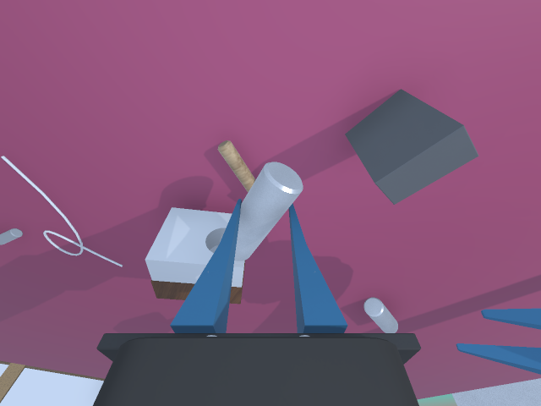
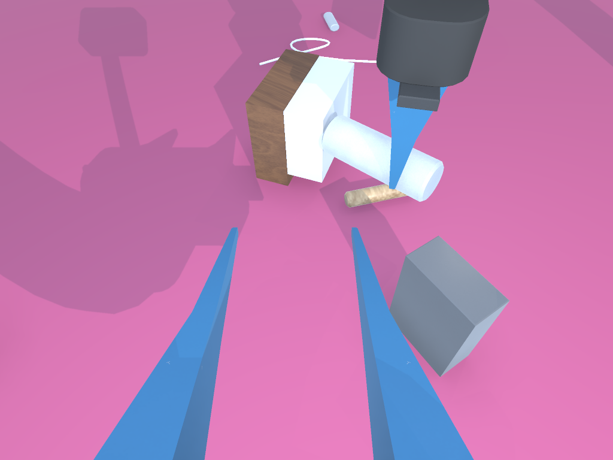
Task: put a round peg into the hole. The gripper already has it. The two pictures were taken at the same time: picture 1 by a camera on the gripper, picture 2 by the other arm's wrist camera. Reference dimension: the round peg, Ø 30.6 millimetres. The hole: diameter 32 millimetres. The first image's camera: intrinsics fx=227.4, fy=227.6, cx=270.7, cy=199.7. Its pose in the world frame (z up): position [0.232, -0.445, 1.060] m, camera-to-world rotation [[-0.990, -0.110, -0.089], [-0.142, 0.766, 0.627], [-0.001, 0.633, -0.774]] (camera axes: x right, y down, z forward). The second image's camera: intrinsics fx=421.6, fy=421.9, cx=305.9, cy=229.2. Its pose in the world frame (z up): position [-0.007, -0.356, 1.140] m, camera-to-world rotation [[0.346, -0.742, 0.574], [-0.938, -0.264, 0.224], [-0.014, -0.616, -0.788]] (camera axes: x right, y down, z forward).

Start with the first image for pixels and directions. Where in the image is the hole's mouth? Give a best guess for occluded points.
(223, 240)

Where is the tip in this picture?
(235, 246)

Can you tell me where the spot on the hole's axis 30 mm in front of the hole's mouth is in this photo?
(223, 217)

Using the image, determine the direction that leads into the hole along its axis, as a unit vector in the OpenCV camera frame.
[-0.14, 0.77, 0.63]

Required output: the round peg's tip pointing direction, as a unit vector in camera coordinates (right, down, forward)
[-0.47, 0.67, 0.58]

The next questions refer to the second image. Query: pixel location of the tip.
(332, 133)

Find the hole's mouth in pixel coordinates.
(331, 132)

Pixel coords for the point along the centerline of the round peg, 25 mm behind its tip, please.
(359, 146)

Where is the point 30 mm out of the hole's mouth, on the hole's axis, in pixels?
(367, 140)

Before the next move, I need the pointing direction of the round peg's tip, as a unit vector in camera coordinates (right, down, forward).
[-0.76, -0.49, 0.42]

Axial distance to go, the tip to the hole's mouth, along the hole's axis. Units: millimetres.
4.7 mm

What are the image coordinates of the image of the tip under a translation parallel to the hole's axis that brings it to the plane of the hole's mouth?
(326, 131)

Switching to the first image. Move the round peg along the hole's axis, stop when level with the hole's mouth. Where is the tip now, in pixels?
(235, 250)

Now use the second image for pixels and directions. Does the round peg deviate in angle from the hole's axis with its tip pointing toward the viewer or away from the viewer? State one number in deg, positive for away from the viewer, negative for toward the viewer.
+16

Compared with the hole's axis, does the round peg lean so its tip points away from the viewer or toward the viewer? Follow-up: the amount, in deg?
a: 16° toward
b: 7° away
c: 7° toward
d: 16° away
d

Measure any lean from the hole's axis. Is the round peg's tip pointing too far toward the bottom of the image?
No

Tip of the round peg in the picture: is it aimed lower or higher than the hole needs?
higher

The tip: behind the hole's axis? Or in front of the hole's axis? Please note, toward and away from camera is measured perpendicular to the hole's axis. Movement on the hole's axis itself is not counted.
in front

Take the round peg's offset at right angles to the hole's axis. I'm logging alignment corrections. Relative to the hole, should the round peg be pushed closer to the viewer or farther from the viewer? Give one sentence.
It should be pushed farther from the viewer.

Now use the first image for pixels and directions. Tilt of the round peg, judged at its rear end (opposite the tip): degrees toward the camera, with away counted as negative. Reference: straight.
4°

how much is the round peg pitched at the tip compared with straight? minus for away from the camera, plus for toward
-4°
